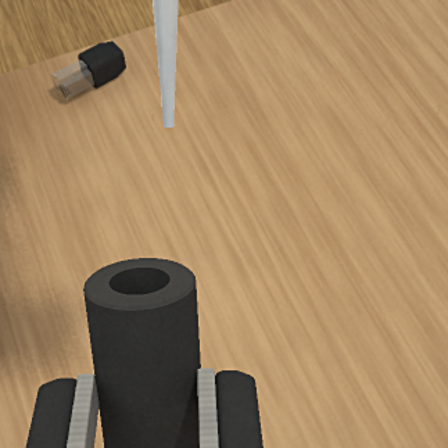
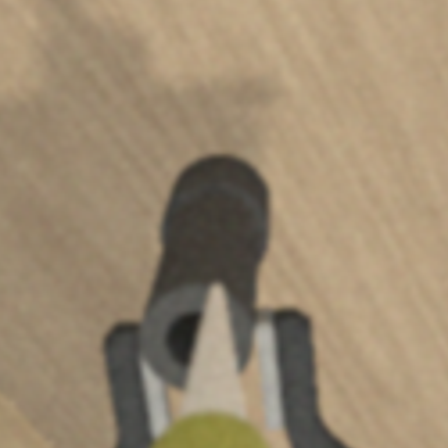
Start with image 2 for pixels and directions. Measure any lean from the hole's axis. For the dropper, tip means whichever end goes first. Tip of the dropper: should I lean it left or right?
Right.
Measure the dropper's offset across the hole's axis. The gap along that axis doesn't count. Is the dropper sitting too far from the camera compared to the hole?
No
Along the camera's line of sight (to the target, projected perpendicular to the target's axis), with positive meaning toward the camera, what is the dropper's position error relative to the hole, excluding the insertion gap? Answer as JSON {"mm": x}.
{"mm": 13.5}
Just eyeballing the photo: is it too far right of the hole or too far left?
It's too far right.
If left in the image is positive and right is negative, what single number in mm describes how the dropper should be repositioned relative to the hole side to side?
+1.5 mm
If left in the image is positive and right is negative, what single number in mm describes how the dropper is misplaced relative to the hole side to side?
-1.5 mm
